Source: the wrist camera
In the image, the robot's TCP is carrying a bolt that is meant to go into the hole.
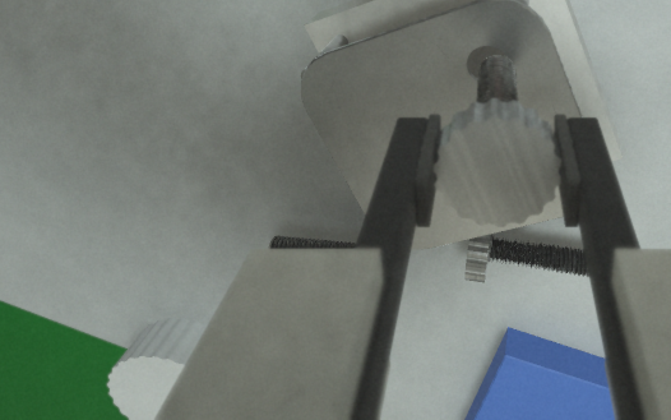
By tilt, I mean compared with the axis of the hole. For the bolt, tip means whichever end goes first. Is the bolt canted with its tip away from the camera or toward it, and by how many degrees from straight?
Tip away from the camera, 3°
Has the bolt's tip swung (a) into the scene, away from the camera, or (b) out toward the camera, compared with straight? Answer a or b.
a
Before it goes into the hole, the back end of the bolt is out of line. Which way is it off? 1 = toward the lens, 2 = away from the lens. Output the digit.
1
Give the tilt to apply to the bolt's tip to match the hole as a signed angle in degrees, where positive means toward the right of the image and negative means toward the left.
+5°
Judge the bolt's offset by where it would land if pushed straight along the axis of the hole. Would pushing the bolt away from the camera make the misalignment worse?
No
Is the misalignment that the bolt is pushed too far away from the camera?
No
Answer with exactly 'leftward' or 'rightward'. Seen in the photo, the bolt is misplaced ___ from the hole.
rightward
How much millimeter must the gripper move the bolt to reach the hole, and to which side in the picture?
2.9 mm to the left
